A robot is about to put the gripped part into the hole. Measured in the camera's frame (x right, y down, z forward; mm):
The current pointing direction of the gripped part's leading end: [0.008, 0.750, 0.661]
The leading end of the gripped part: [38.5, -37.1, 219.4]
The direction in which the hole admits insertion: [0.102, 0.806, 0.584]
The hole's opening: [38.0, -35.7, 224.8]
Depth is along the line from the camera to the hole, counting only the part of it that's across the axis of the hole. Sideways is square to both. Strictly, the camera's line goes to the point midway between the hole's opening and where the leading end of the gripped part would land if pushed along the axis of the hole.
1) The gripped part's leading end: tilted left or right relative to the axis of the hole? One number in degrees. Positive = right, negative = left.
-6
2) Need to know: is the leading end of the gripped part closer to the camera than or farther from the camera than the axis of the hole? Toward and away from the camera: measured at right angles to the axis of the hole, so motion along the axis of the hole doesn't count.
closer
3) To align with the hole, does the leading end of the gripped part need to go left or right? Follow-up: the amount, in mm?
1 mm left
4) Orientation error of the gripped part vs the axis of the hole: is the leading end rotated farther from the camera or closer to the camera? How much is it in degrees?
5° farther
